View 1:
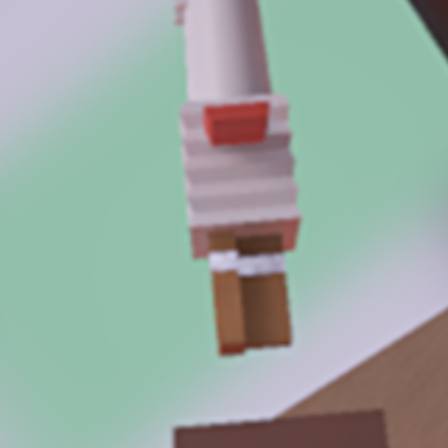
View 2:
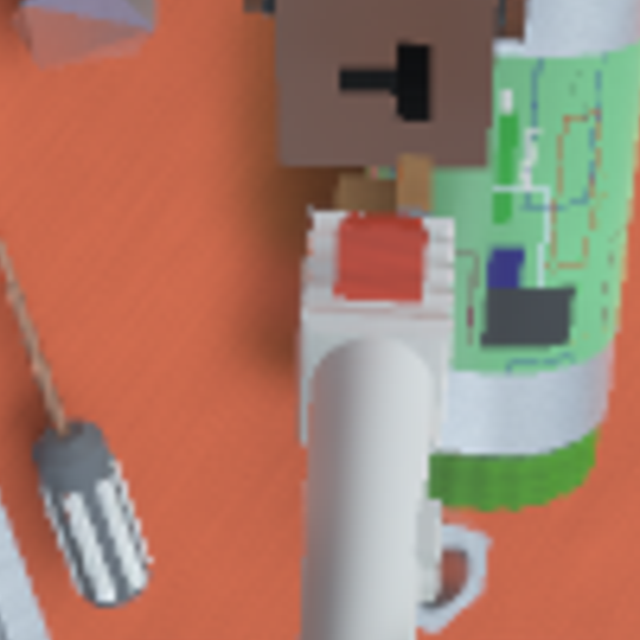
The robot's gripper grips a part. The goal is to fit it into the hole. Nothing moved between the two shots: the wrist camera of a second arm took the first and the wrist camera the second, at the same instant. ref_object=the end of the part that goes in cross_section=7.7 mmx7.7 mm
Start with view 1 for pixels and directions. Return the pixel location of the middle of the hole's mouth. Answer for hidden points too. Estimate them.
(270, 430)
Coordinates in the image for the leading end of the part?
(255, 347)
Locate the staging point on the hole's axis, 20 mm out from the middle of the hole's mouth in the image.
(250, 231)
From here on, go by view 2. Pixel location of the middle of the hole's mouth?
(385, 81)
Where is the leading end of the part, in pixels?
(383, 187)
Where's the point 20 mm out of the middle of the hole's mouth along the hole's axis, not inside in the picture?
(376, 226)
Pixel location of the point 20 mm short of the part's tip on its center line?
(374, 348)
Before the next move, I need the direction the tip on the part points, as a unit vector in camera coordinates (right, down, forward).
[0.00, -0.59, 0.81]
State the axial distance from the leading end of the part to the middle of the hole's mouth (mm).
9.0
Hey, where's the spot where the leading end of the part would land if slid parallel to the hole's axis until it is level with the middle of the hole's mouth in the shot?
(387, 124)
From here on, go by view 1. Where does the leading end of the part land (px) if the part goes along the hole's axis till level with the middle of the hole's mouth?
(264, 436)
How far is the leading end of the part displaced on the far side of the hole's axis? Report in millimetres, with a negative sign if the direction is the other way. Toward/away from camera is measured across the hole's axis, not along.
+4.6
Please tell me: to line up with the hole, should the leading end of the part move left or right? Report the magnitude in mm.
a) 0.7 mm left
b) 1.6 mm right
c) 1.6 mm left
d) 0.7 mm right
d
